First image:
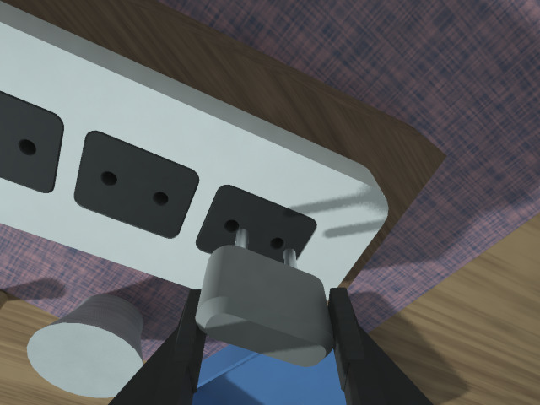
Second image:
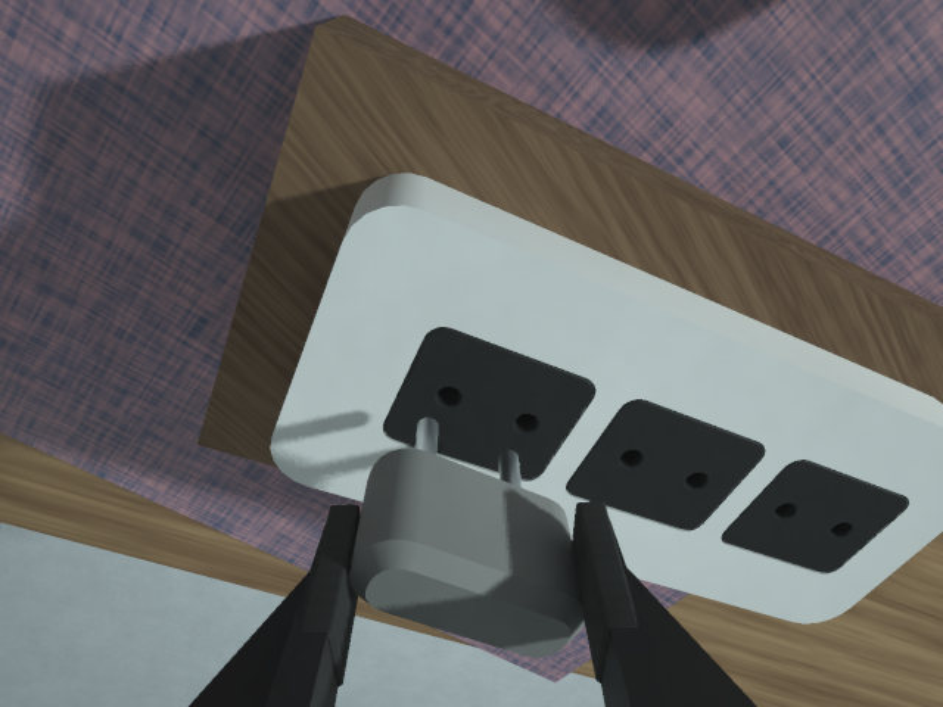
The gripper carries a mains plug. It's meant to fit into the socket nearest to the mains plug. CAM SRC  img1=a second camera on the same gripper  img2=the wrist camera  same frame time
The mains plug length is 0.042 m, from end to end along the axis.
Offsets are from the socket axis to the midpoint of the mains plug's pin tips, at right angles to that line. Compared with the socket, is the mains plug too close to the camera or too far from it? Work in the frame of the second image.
Too far

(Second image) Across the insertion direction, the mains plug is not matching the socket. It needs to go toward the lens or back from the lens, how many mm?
Toward the lens, 1.5 mm.

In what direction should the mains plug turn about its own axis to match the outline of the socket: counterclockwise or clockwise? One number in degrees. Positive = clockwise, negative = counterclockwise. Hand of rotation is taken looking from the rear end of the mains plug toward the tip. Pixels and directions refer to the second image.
-3

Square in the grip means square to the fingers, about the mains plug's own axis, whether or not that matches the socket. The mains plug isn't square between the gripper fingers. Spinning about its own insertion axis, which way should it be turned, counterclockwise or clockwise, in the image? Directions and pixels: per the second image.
counterclockwise

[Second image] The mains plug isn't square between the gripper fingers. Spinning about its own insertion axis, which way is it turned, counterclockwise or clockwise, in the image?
clockwise

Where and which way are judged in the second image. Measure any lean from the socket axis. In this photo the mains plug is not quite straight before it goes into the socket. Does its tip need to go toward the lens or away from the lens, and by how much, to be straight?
Toward the lens, 2°

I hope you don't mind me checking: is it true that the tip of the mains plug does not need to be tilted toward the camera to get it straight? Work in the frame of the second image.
No

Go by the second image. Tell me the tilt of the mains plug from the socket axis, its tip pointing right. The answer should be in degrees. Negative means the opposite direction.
+2

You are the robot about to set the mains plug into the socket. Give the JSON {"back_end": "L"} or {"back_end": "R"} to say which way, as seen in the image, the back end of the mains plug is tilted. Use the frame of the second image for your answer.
{"back_end": "L"}

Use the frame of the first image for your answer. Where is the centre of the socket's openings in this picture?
(255, 235)

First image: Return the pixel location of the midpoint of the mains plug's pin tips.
(266, 242)

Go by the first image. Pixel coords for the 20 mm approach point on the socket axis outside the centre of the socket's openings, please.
(251, 268)

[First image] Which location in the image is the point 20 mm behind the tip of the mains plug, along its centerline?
(266, 281)

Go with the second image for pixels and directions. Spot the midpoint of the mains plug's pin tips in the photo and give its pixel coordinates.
(468, 440)

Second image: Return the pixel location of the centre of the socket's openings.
(488, 411)

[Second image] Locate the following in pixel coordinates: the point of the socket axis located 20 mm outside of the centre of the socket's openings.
(495, 474)

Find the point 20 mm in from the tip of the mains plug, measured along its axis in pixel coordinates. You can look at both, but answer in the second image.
(469, 509)

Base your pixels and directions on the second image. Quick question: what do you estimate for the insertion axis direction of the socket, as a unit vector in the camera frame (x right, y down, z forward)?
[-0.05, -0.53, 0.85]

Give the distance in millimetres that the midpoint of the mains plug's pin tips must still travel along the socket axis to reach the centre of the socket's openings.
7.7 mm

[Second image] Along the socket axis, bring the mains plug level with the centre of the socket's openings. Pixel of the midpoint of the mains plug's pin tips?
(467, 418)

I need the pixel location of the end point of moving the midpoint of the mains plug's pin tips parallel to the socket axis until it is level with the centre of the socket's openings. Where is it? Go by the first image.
(267, 231)

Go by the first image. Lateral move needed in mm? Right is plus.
-4.4 mm
